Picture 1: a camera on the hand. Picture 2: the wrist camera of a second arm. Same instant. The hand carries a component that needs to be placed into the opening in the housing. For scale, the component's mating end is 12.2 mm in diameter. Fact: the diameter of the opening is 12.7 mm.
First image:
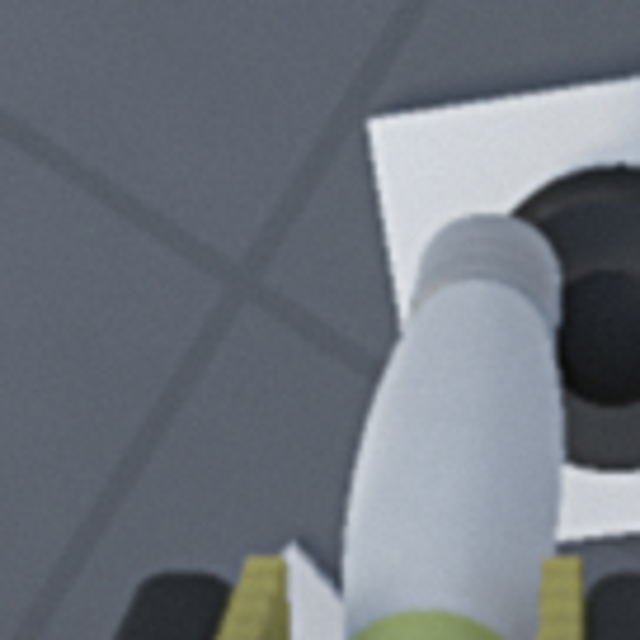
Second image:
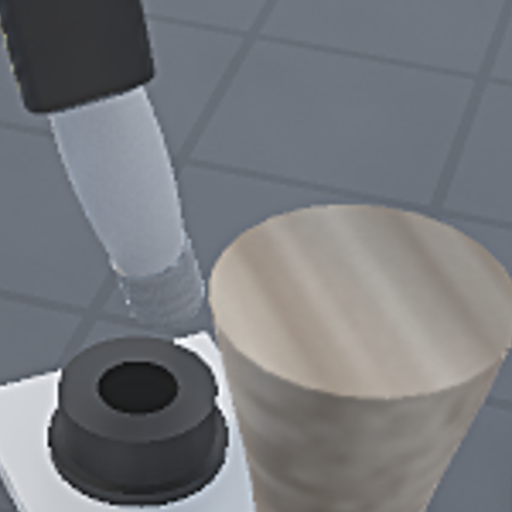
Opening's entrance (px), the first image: (611, 338)
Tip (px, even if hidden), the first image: (488, 273)
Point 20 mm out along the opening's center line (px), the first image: (591, 398)
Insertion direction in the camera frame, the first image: [0.11, -0.06, 0.99]
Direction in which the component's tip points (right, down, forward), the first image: [0.03, -0.34, 0.94]
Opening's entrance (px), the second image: (138, 387)
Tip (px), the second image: (167, 300)
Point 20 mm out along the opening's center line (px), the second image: (137, 282)
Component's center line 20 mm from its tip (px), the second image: (133, 207)
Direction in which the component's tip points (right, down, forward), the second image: [0.22, 0.52, 0.83]
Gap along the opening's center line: 8.0 mm
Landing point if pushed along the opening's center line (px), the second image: (167, 340)
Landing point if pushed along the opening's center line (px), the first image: (501, 256)
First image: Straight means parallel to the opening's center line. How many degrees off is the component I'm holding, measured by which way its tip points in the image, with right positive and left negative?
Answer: -4°
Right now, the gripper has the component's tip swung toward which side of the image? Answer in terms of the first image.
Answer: Left
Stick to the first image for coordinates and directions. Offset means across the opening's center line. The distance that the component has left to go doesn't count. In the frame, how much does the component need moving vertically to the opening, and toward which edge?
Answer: 7.3 mm, toward the bottom edge
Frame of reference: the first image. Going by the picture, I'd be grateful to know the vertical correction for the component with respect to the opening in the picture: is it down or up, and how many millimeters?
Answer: Down, 7.3 mm
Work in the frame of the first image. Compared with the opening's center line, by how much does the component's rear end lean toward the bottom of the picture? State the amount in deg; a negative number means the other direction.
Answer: 17
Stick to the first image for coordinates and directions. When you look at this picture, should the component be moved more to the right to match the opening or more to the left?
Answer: right
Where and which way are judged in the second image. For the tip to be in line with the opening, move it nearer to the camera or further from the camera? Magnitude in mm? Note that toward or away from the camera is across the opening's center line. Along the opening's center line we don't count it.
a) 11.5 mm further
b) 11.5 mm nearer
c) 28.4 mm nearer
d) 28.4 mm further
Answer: b
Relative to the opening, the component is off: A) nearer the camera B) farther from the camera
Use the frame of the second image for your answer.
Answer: B
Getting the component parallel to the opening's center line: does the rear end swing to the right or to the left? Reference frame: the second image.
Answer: Right
